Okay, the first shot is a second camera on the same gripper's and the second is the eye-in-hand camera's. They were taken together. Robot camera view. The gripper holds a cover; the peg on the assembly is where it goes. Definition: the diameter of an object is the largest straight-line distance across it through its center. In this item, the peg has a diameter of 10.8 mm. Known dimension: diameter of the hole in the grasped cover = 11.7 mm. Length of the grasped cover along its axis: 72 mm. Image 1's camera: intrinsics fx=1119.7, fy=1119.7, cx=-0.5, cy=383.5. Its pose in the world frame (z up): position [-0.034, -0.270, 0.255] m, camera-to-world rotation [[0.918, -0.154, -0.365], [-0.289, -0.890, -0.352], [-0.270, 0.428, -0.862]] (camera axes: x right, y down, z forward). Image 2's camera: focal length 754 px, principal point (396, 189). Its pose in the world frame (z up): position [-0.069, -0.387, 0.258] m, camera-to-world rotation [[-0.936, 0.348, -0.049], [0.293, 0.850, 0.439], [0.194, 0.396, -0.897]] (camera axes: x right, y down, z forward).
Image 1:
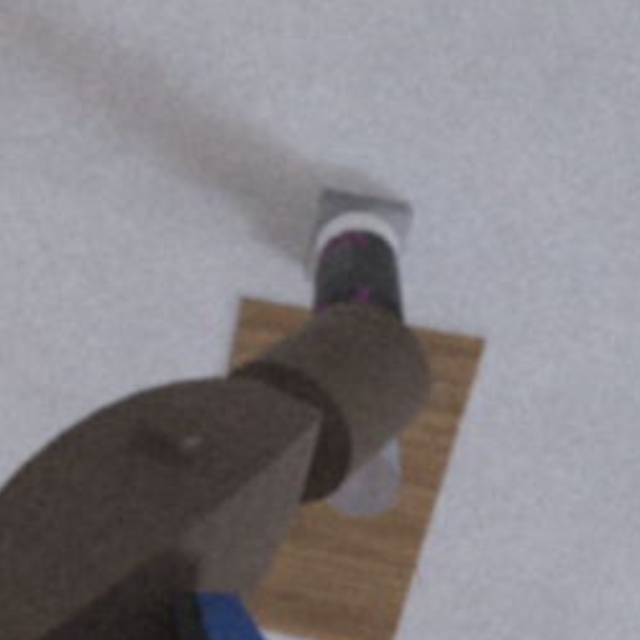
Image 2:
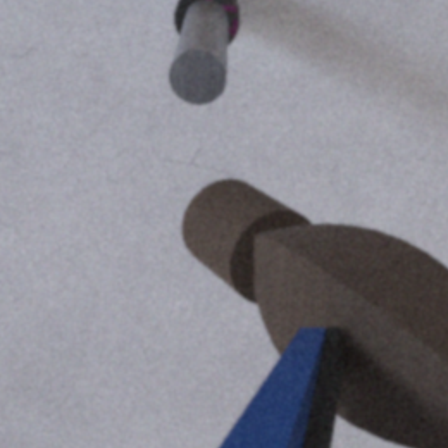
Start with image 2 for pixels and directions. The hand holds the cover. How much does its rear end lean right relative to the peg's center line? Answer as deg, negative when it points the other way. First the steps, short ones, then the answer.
Leading end at (224, 221)
50 mm back along its center line: (382, 332)
If it were straight, that would be at (220, 388)
The difference has a component of 160.2 px right
At about 7.37 px/mm, that's 160.2 / 7.37 = 21.7 mm
Its rear end leans asin(21.7 / 50) = 26° that way, so its leading end points left
=> 26
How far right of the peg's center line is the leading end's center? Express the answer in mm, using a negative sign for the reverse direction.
6.9
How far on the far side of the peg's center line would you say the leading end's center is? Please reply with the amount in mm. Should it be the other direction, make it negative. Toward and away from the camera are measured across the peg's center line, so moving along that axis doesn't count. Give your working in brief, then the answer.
Image 2: leading end at (224, 221), peg at (198, 77)
Image 1: leading end at (363, 368), peg at (359, 483)
Let g be the gap along the axis, d the offset away from image 2's camera, and s the offset to the right in image 2
s ≈ 6.9 mm
In image 2 it looks 25.8 mm out along the axis: 0.27 g + 0.96 d - 0.08 s = 25.8
In image 1 it looks -13.9 mm out along the axis: 0.5 g - 0.82 d - 0.26 s = -13.9
Solving: g = 14.2 mm, d = 23.4 mm
=> 23.4
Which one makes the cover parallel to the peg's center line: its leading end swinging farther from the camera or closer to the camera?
Closer
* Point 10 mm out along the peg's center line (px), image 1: (359, 521)
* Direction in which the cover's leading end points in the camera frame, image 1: [0.67, -0.37, 0.64]
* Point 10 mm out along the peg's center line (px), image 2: (195, 92)
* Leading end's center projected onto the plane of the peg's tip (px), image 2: (225, 191)
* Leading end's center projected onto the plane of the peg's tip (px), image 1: (362, 323)
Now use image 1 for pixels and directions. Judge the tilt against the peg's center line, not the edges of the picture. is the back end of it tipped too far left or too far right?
left
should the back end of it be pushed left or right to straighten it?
right
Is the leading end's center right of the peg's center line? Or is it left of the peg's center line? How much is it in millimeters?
0.7 mm right
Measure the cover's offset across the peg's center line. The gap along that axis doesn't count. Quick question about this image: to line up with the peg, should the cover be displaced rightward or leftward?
It should be displaced leftward.
